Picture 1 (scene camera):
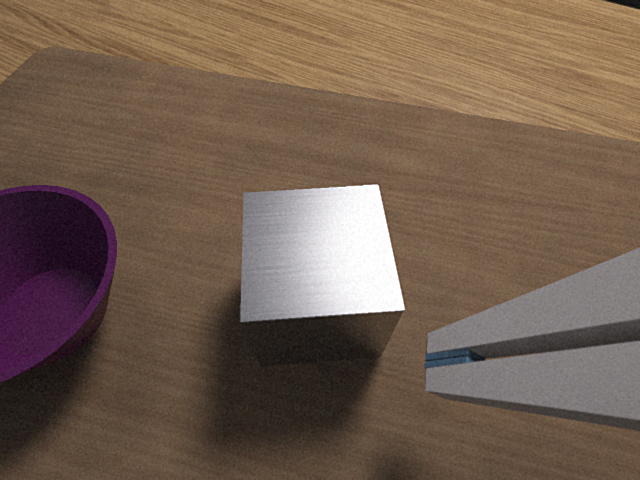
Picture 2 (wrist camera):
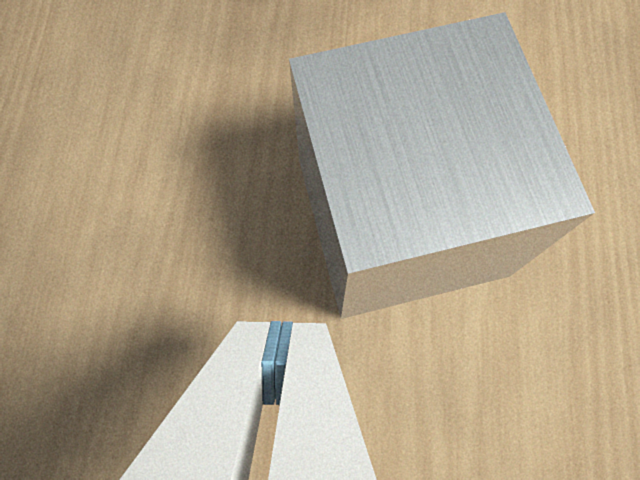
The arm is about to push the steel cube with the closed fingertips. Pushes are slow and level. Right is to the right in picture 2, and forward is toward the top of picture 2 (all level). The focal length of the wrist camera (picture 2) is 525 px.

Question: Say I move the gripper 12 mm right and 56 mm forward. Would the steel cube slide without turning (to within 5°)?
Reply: No.

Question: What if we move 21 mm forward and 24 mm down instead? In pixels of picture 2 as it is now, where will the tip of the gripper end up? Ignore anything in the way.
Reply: (290, 275)
